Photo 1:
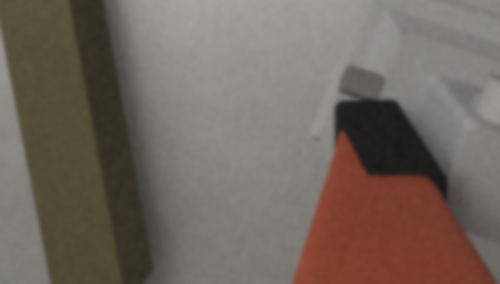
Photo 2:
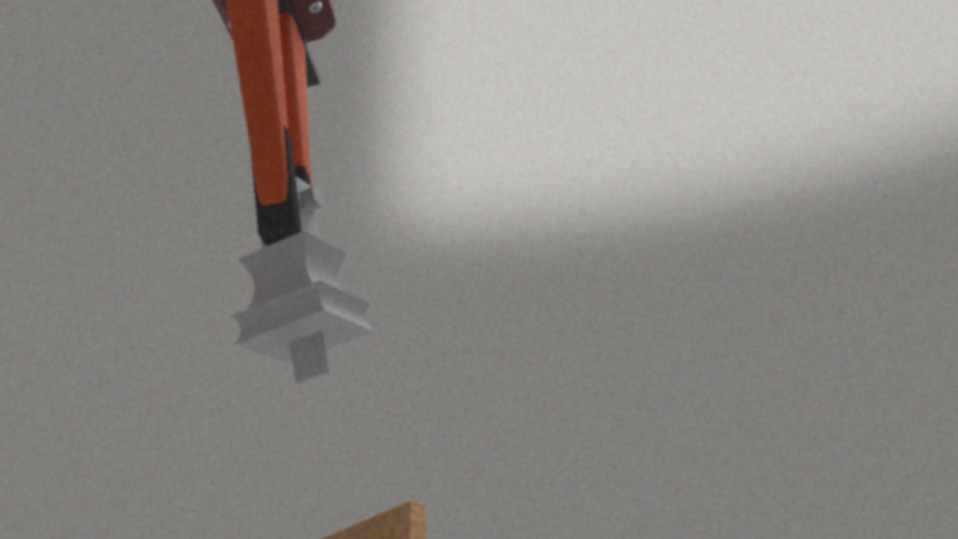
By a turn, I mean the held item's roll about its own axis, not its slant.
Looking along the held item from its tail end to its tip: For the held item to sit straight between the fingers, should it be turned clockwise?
No
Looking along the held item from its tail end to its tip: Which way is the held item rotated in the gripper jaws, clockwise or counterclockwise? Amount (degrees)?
20° clockwise
